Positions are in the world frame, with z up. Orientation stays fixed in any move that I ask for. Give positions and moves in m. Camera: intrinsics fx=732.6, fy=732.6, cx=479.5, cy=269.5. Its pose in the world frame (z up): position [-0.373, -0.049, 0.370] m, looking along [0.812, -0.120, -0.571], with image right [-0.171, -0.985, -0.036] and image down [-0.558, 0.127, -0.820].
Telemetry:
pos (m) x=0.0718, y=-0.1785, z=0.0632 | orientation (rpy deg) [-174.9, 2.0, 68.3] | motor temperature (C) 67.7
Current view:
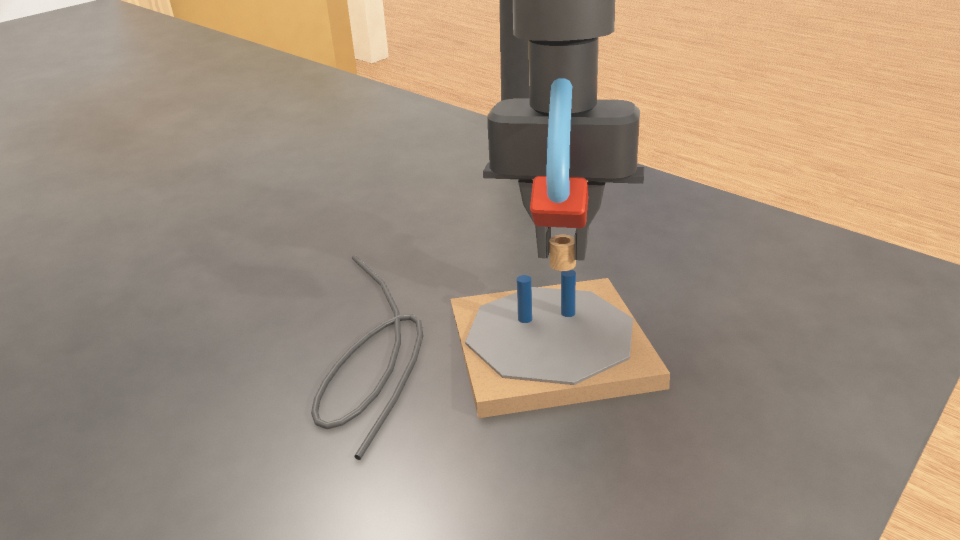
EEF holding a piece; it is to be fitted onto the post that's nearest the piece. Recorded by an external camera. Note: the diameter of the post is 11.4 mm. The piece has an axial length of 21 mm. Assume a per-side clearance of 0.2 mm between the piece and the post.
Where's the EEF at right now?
x=0.0718, y=-0.1785, z=0.0632
